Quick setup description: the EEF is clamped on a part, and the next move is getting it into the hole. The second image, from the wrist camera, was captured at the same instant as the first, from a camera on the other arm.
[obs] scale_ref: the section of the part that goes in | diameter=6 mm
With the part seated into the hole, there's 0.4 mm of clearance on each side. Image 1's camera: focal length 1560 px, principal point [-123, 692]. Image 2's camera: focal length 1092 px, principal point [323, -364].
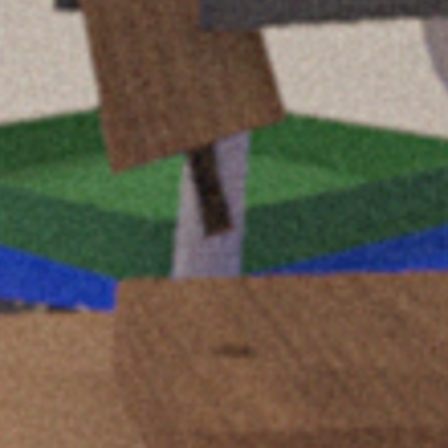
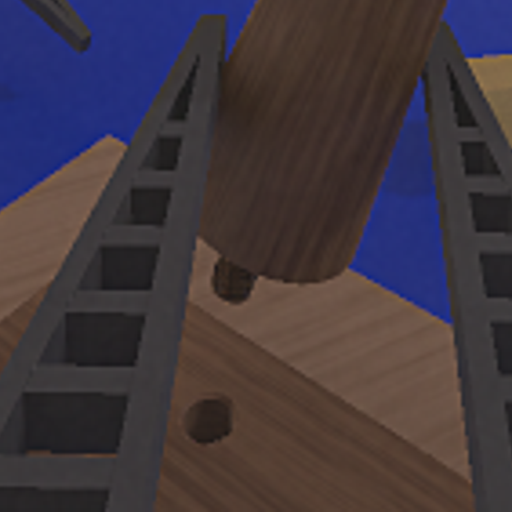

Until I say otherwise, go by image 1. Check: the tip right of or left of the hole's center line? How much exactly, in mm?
4.0 mm left
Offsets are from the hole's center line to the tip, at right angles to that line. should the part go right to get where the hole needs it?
yes
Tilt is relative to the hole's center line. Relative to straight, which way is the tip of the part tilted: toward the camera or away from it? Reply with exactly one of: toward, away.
toward
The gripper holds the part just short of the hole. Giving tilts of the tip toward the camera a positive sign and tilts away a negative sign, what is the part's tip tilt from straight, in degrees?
+11°
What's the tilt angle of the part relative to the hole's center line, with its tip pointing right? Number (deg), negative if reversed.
19
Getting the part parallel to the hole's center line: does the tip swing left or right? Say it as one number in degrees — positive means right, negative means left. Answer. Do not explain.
-19
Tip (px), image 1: [220, 234]
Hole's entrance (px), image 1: [235, 349]
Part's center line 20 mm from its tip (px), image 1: [188, 101]
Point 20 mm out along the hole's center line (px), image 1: [247, 221]
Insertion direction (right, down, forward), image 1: [0.02, 0.87, 0.50]
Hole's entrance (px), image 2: [208, 417]
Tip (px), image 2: [229, 288]
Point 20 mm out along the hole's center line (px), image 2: [207, 292]
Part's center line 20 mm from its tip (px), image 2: [283, 162]
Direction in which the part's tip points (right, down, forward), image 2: [-0.38, 0.92, 0.12]
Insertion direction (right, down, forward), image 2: [-0.02, 0.98, 0.20]
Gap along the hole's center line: 18.0 mm
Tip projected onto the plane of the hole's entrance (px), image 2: [229, 398]
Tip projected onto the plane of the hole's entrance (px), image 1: [210, 349]
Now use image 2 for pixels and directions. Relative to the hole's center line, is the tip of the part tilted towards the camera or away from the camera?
Towards
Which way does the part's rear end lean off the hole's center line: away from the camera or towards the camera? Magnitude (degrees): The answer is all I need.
2° away
